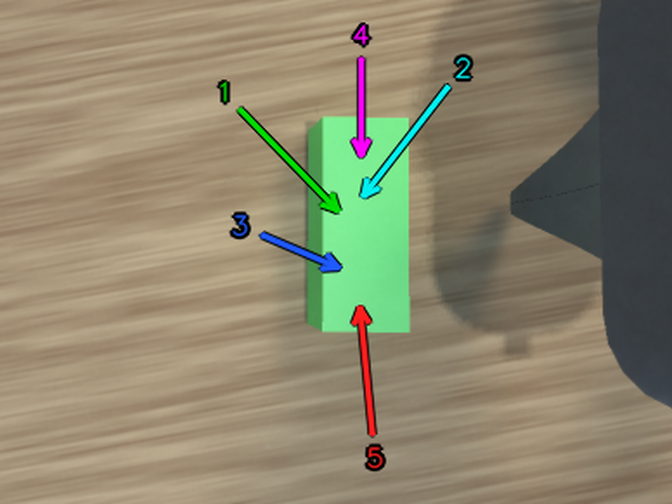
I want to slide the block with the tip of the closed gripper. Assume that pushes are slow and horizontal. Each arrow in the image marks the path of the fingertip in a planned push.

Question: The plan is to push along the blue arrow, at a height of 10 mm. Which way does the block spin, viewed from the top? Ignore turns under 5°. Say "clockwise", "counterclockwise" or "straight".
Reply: counterclockwise
